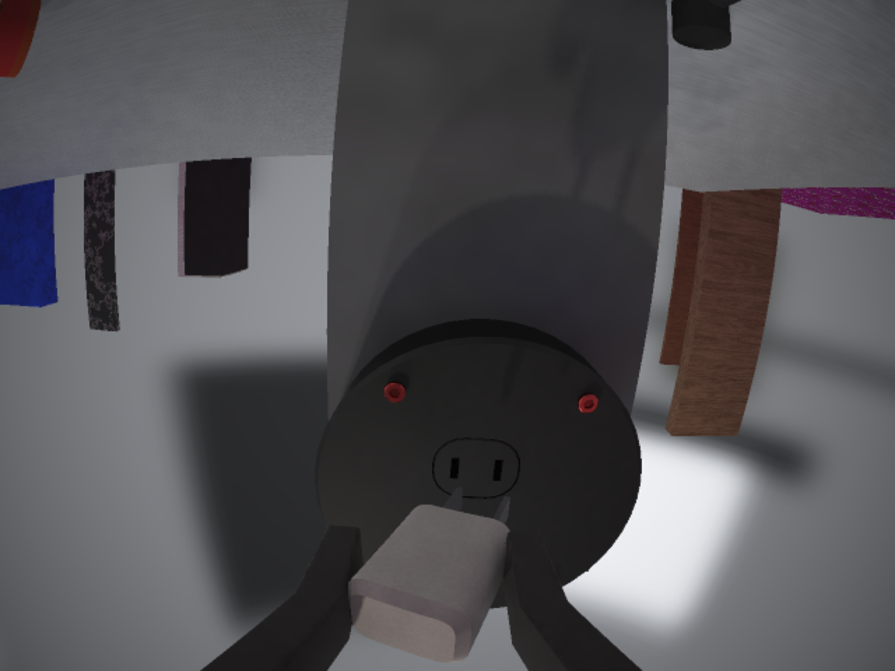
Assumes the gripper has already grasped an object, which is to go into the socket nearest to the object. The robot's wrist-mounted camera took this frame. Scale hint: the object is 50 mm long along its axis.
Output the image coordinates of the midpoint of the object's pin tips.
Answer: (483, 501)

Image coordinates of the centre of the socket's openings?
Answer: (476, 469)

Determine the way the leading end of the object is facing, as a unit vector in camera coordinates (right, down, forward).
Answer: [0.35, -0.16, 0.92]

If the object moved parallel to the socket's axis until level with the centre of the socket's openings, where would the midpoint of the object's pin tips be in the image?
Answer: (479, 469)

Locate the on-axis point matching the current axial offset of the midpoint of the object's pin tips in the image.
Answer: (479, 501)

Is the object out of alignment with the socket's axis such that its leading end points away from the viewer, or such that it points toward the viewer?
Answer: Away

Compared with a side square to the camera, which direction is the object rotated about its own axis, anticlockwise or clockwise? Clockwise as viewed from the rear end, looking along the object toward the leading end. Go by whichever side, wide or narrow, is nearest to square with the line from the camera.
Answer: Anticlockwise

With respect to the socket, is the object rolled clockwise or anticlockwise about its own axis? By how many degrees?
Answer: 2° anticlockwise

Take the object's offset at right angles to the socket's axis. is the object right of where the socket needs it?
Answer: yes

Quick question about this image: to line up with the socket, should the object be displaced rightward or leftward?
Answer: It should be displaced leftward.
